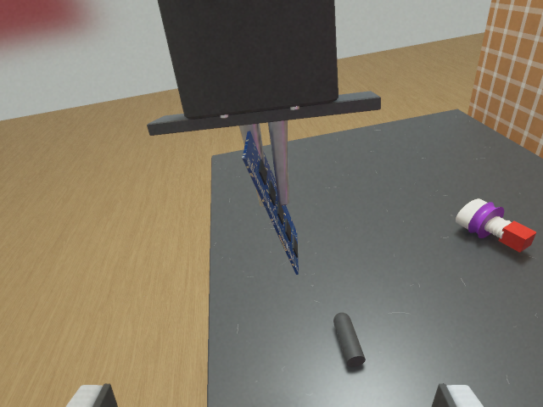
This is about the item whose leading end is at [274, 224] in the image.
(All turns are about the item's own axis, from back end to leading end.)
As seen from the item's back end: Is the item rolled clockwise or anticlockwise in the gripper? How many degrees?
Clockwise, 11°
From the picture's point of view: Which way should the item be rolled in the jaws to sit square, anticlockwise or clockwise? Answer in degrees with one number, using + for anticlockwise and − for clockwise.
-11
